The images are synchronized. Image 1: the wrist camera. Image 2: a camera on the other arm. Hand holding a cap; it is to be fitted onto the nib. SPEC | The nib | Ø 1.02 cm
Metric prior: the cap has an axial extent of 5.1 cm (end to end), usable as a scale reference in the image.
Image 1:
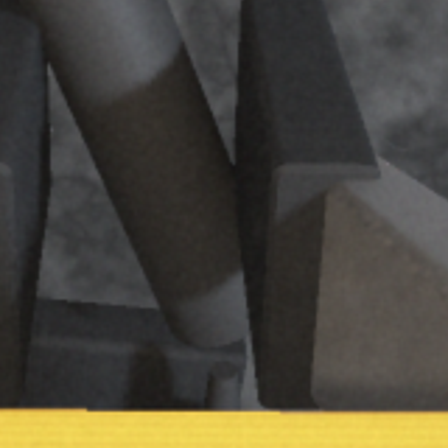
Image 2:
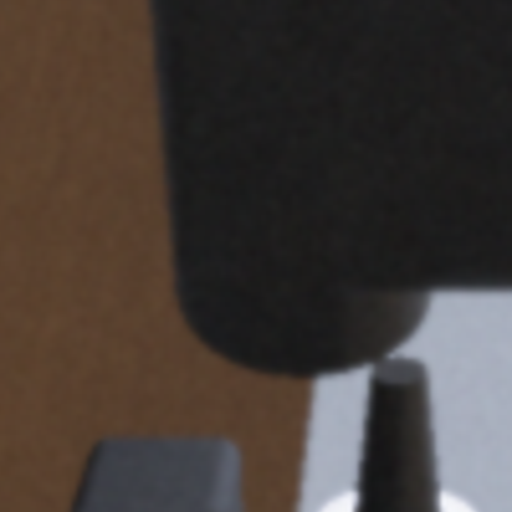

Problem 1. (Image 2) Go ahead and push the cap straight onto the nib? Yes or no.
No. Swing the cap's rear end 21° away from the camera, pivoting on its leading end. Shift the cap 5 mm right. Then guide it straight on.
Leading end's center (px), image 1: [224, 305]
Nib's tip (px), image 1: [223, 370]
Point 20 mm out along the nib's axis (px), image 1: [230, 217]
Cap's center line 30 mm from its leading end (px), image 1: [130, 85]
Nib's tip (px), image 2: [399, 370]
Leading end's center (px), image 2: [304, 284]
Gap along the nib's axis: 5 mm
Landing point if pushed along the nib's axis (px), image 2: [305, 367]
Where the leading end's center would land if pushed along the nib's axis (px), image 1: [222, 339]
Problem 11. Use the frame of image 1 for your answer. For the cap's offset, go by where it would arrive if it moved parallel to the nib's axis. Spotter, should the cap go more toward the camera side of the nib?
Yes
